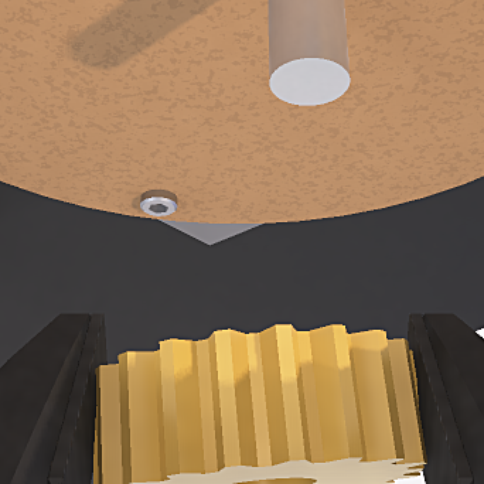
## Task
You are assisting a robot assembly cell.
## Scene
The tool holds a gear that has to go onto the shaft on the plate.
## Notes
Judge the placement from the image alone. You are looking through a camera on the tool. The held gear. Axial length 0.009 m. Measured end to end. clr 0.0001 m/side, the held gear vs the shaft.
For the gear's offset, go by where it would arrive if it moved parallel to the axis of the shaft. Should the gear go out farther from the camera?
Yes
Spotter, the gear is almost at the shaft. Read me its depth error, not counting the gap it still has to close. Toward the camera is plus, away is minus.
+2.8 mm
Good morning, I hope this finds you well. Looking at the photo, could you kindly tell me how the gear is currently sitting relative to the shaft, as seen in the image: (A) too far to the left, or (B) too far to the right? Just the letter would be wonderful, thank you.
A
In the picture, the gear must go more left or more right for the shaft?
More right
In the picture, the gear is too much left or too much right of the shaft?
Too much left
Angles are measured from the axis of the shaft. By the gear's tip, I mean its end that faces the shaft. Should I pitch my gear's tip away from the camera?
Yes.
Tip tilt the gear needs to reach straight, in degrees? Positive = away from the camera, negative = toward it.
+7°
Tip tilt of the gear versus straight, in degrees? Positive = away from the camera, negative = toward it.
-7°
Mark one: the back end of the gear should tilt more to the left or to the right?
left
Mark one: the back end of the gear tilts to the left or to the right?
right
